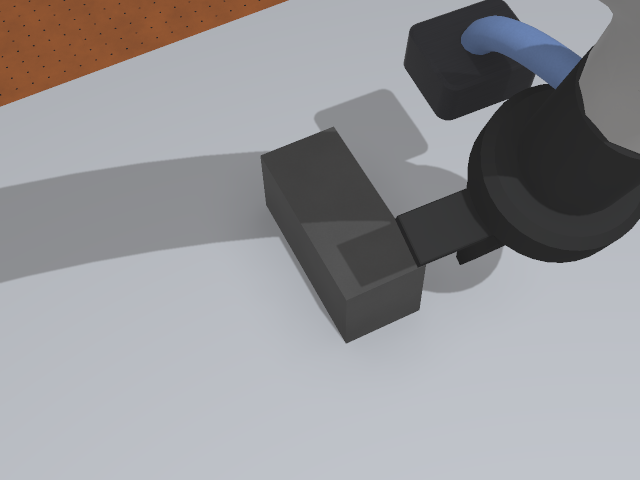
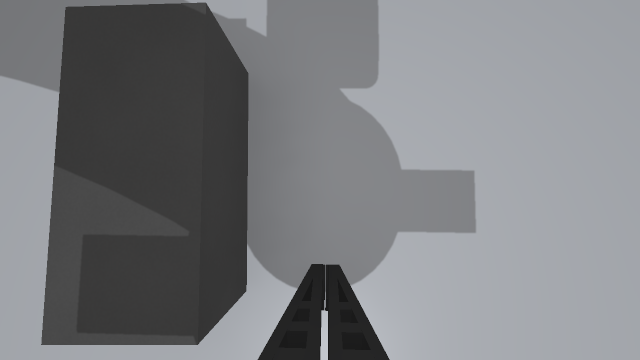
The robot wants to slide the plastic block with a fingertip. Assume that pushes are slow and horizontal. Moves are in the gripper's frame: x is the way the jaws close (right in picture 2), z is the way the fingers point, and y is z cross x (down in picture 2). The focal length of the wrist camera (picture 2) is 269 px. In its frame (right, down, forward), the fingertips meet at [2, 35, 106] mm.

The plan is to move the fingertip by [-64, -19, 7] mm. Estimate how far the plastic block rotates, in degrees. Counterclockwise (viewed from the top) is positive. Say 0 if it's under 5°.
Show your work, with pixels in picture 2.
The push goes from [325, 269] to [169, 216].
In picture 2, it goes mostly left.
The center of mass is at [172, 173]. Projected to the push's height, it's at [188, 176].
The push's line passes below the center of mass.
Pushing left, below the center of mass, turns it clockwise.
Answer: -37
